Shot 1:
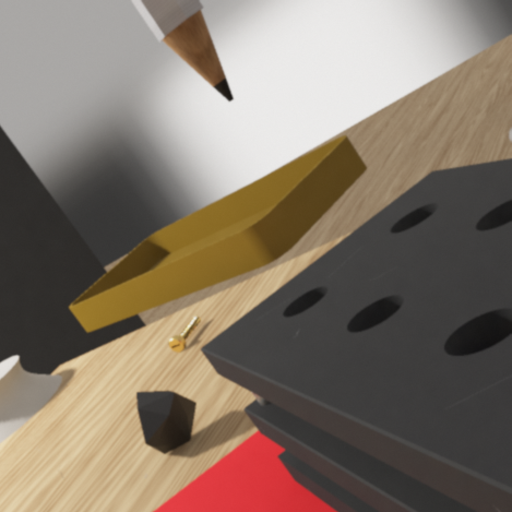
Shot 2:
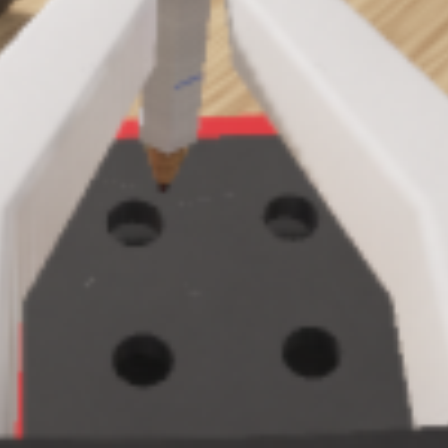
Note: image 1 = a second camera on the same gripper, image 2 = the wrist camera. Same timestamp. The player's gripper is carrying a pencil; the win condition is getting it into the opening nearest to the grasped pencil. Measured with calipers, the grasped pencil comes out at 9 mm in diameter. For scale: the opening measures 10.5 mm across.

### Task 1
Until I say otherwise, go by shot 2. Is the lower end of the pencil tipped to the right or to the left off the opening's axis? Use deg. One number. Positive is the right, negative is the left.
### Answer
0
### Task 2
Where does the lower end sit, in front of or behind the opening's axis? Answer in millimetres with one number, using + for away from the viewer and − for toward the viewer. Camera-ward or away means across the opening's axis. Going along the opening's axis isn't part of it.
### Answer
5
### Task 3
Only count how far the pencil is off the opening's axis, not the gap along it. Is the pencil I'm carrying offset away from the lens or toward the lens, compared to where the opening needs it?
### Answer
It's offset away from the lens.
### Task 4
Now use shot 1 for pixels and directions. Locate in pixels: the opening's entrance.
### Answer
(374, 313)
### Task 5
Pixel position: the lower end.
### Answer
(231, 100)
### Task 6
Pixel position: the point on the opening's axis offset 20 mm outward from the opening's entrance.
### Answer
(311, 218)
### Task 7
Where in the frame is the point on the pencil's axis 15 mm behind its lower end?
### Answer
(180, 24)
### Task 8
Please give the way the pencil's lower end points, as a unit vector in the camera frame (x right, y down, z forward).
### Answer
[0.59, 0.79, 0.16]
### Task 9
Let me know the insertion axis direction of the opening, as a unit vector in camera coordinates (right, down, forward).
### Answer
[0.59, 0.79, 0.16]
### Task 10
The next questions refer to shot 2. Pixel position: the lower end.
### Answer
(163, 191)
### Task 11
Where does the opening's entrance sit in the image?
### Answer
(143, 360)
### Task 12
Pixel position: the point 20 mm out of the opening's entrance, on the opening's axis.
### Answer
(147, 300)
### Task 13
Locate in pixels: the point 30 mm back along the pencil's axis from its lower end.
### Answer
(173, 54)
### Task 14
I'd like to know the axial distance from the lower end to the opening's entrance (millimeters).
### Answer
43 mm
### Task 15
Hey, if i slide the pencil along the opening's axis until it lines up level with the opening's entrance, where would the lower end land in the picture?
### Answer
(151, 335)
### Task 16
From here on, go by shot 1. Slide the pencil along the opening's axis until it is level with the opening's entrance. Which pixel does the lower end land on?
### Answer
(369, 305)
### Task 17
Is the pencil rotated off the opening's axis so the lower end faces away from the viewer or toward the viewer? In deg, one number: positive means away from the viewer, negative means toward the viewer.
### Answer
0
